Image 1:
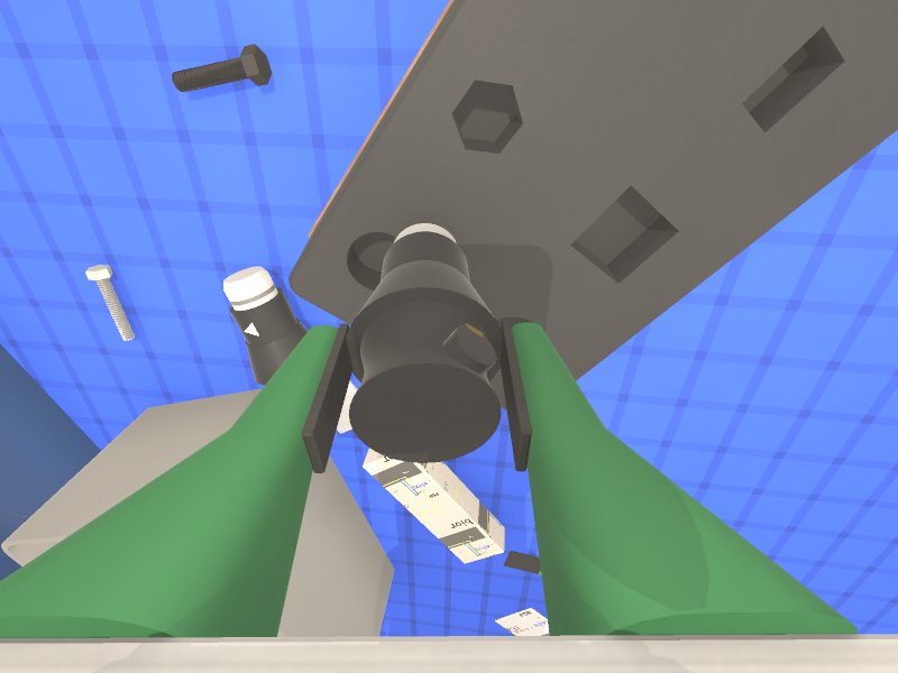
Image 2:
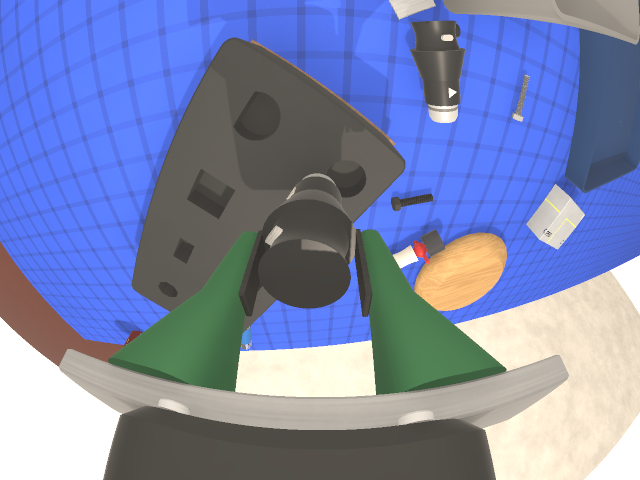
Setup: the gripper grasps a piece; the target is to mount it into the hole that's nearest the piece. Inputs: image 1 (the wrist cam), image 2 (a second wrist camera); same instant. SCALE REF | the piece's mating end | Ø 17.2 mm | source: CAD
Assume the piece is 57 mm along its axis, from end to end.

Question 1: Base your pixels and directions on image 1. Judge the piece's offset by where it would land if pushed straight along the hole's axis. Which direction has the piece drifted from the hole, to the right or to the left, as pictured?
It has drifted to the right.
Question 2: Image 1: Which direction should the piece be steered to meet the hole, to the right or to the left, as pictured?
It should be steered to the left.
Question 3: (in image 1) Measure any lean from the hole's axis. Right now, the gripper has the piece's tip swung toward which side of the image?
Left
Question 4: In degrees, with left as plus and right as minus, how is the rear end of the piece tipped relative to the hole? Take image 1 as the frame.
-1.8°
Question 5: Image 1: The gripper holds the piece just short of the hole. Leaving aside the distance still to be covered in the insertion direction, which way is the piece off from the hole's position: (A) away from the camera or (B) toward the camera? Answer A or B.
B
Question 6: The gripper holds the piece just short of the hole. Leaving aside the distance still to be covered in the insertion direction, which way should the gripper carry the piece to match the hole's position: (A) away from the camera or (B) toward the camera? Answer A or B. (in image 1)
A
